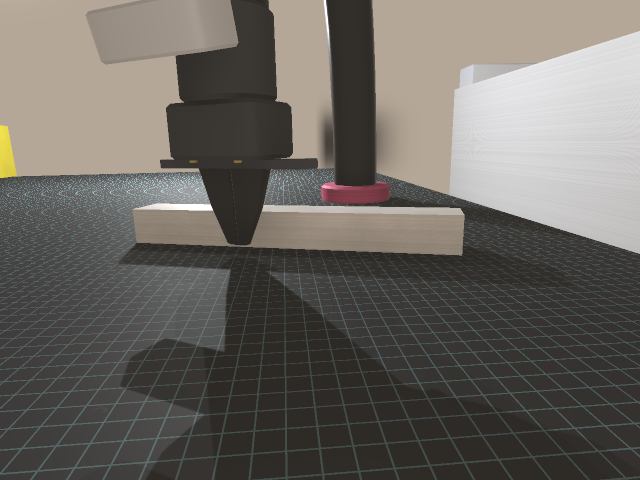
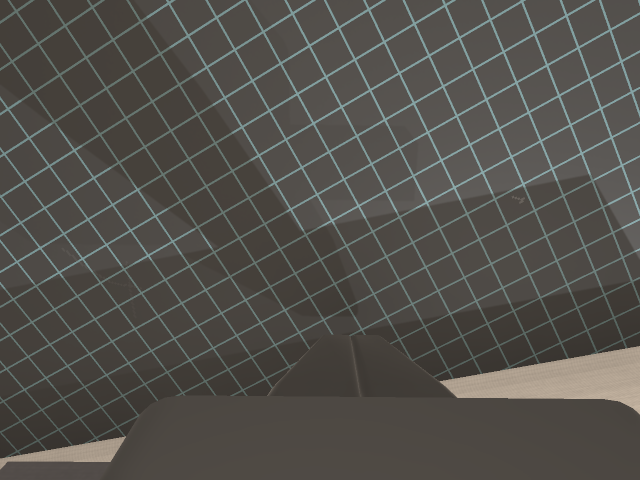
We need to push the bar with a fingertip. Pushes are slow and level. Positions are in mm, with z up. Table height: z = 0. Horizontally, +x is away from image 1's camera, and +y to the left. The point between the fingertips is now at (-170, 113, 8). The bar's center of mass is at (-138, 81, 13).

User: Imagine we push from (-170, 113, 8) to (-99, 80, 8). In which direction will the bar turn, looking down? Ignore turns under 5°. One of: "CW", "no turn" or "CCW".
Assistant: CW
